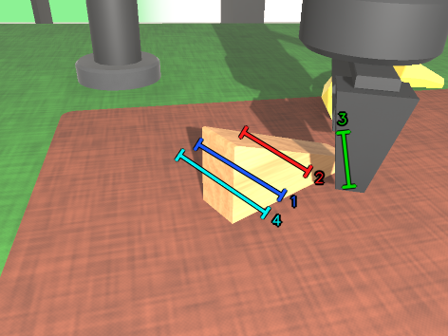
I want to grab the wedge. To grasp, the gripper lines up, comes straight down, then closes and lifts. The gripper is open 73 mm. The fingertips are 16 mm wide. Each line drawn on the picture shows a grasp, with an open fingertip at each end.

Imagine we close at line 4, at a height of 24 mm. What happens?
It's held firmly, and lifts cleanly.
